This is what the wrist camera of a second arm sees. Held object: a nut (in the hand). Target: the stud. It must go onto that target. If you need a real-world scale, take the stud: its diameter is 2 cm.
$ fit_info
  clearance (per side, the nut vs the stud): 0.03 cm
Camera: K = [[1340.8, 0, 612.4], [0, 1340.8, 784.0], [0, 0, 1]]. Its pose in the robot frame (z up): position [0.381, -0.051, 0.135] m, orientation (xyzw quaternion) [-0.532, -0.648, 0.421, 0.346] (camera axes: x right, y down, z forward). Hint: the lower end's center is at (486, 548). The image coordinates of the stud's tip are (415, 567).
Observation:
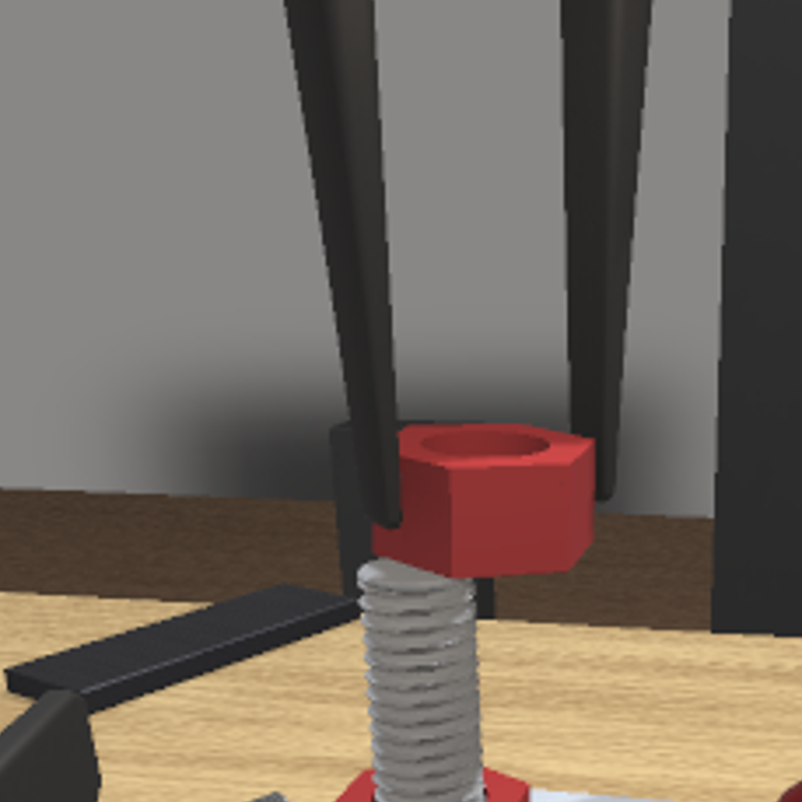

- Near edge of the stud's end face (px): (415, 582)
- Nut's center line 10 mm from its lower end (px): (486, 487)
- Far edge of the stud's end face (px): (416, 554)
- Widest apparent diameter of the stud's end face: 110 px
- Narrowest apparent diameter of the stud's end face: 28 px
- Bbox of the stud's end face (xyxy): [360, 554, 470, 582]
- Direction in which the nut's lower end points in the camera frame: [-0.03, 0.90, 0.43]
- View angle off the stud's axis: 75°
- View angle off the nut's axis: 74°
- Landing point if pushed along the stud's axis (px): (487, 567)
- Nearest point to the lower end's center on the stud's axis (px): (414, 548)
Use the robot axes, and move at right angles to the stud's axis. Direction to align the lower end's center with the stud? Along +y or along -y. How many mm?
11.6 mm -y
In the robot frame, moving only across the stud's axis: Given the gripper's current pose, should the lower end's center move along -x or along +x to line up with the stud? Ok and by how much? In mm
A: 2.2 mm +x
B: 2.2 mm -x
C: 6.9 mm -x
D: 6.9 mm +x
A
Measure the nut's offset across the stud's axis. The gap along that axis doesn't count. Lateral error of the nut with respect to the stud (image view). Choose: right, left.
Right
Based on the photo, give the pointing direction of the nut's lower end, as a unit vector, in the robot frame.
[-0.02, -0.04, -1.00]
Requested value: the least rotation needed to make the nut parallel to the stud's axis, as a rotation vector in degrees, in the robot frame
[2, -1, 0]
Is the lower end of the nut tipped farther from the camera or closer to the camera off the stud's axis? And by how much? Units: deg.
2° farther
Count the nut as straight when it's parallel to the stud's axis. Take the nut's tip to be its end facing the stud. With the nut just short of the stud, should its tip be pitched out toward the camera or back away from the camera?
Out toward the camera
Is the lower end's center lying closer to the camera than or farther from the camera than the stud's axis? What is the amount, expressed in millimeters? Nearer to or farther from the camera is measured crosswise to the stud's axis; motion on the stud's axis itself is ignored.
Unclear from this view: probably between 6.0 mm closer and 4.0 mm farther. A closer look or another angle would help.
